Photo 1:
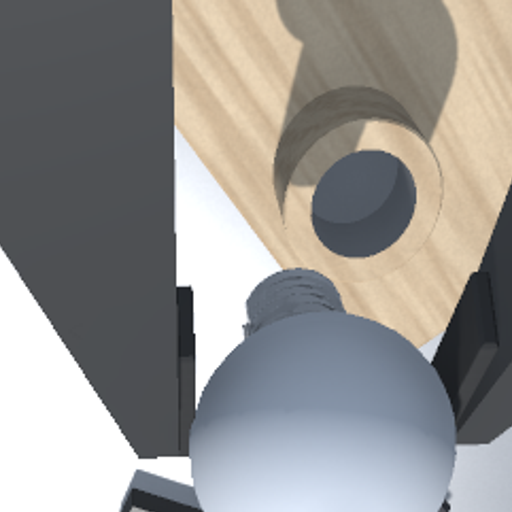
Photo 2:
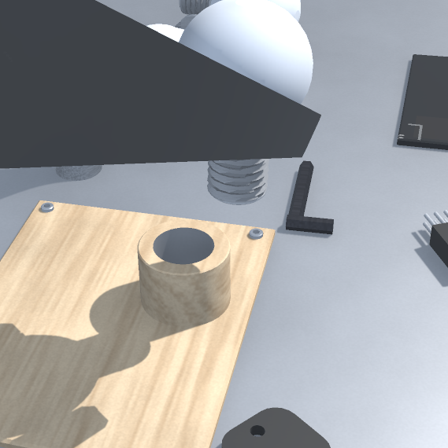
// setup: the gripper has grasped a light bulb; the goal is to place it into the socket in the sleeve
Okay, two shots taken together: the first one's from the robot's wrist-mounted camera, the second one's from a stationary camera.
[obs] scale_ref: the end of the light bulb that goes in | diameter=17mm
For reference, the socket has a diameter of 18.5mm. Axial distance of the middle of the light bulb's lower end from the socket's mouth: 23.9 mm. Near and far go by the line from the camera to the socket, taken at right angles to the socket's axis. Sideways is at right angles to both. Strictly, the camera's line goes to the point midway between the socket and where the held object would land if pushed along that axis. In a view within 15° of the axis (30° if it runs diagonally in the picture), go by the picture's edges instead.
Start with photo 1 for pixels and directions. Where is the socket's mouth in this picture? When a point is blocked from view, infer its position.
[363, 205]
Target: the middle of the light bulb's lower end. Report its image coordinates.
[291, 315]
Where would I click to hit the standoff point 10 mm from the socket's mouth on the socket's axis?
[373, 227]
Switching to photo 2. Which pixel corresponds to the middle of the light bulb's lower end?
[237, 189]
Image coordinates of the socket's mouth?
[183, 245]
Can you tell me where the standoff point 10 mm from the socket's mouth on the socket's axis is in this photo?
[182, 218]
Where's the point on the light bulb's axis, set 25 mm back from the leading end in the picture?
[240, 111]
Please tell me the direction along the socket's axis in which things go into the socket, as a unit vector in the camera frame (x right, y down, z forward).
[0.08, 0.83, 0.55]
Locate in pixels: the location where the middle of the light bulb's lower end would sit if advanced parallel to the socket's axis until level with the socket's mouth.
[237, 257]
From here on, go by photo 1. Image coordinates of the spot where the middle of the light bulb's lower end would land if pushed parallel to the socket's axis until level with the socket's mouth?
[277, 256]
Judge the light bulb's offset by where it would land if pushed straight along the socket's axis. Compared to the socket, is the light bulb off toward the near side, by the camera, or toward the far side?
Toward the far side, 2.0 mm.
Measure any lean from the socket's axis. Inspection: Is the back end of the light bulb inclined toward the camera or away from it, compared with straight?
The back end is inclined 2.0° away from the camera.
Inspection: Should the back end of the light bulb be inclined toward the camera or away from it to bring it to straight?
The back end should be inclined 2.0° toward the camera.
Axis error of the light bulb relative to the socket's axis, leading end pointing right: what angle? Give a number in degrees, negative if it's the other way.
1.5
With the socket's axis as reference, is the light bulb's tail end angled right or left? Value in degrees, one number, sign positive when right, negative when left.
-1.5
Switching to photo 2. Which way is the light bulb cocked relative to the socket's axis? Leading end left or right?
Left
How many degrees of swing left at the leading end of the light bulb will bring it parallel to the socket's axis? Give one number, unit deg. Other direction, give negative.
-2.2
